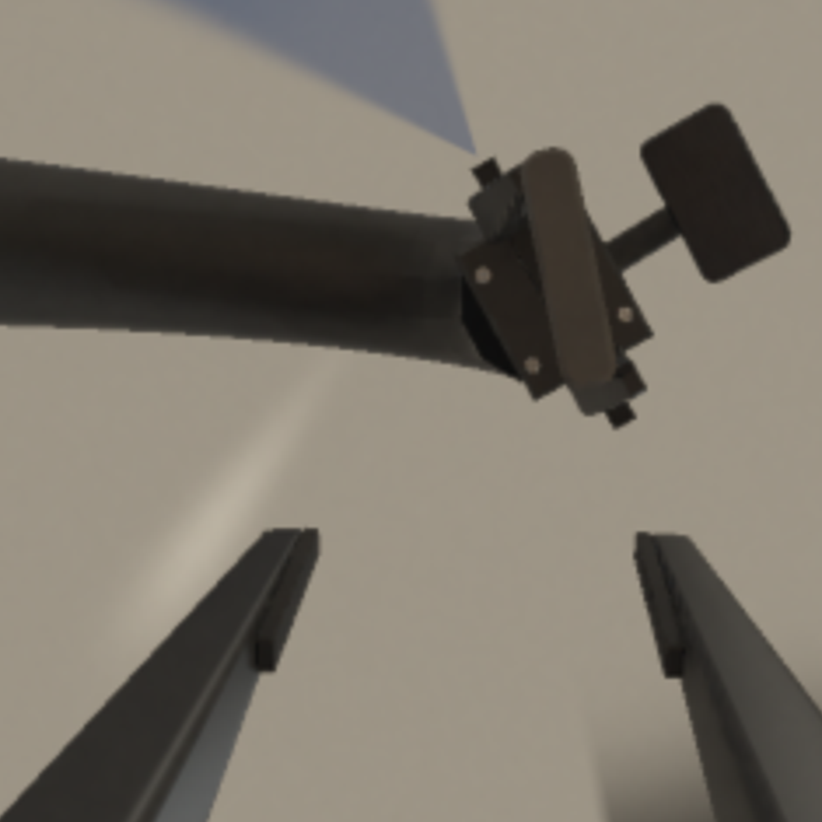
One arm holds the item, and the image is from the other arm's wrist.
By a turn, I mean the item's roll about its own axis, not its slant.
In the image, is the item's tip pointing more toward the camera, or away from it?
toward
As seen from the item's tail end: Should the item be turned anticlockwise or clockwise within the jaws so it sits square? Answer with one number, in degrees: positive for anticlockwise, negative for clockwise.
-17.1
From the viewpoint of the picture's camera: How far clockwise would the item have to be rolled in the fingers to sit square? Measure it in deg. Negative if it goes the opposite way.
-17.1
